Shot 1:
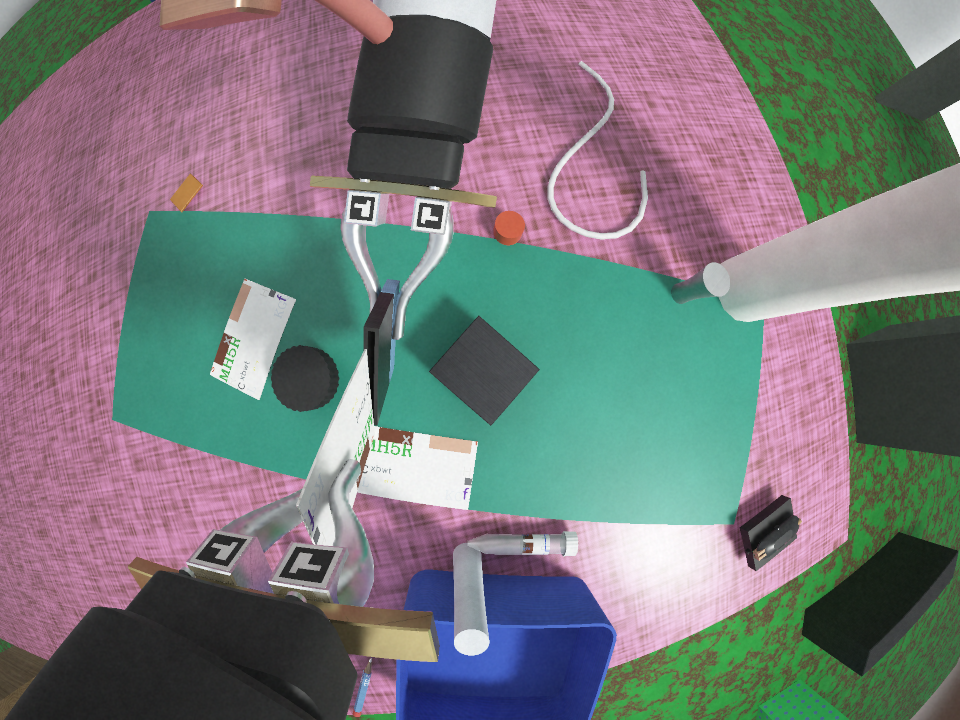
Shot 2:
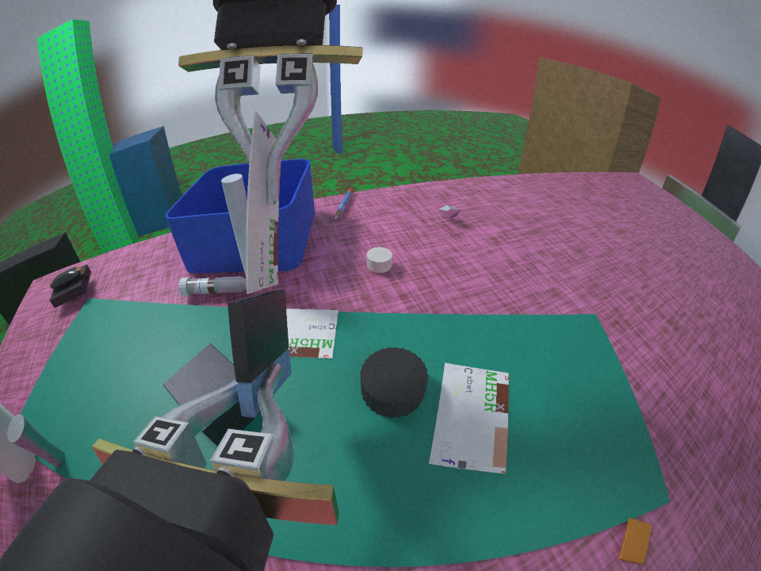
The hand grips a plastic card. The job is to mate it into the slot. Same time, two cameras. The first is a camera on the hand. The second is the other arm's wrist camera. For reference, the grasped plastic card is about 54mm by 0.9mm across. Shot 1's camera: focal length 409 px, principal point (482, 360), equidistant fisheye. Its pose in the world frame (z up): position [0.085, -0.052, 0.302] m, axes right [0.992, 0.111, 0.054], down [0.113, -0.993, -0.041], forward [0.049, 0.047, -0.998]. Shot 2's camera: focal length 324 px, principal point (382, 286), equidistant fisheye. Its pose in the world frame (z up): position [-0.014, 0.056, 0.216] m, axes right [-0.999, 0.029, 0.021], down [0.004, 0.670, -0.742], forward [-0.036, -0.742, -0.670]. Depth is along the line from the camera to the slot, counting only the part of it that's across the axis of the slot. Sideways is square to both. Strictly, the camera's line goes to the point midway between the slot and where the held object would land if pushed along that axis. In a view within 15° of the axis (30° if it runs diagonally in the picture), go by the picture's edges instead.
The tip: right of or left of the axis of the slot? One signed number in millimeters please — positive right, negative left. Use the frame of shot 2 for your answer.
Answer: 2.1

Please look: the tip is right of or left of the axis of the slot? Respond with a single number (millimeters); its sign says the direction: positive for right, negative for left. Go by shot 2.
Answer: 2.1

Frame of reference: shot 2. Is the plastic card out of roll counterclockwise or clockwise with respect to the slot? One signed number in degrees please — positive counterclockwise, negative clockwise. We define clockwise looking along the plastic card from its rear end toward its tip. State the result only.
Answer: 4

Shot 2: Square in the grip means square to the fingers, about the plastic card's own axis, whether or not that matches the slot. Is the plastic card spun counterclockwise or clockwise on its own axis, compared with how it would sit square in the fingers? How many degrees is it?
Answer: clockwise, 8°

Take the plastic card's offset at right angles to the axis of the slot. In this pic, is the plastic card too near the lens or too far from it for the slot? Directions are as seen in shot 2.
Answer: Too far

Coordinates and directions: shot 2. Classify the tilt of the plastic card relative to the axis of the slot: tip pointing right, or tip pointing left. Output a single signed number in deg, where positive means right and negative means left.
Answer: -1

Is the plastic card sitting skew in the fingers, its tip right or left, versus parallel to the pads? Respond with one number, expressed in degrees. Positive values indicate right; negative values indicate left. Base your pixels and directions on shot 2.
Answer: -1
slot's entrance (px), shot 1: (370, 380)
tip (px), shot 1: (370, 394)
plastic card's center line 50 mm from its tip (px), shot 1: (341, 472)
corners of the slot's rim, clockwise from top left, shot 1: (368, 331), (374, 332), (373, 422), (368, 421)
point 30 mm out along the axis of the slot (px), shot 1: (355, 423)
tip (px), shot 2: (264, 288)
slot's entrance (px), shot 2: (261, 295)
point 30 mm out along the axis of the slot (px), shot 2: (259, 235)
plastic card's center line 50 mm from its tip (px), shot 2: (265, 193)
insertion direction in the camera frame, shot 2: [0.02, 1.00, 0.08]
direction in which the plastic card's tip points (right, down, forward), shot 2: [-0.01, 1.00, 0.08]
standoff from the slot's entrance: 2.9 mm
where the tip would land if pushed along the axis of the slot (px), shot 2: (264, 294)
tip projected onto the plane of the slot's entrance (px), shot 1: (371, 391)
